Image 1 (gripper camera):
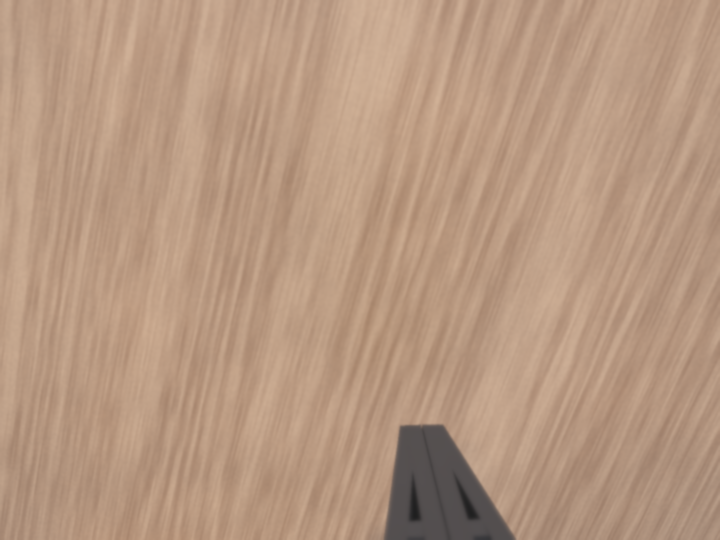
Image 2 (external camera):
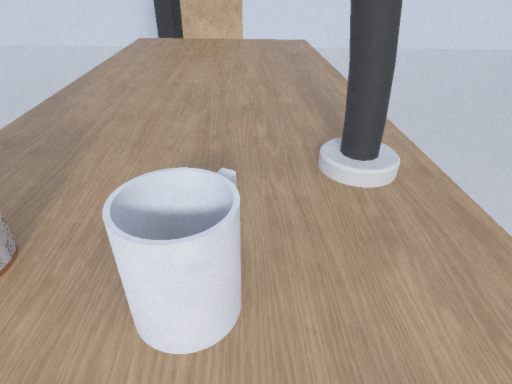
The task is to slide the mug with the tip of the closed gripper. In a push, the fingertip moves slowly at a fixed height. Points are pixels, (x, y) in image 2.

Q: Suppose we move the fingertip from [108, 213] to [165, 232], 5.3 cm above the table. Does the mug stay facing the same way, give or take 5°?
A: Yes.
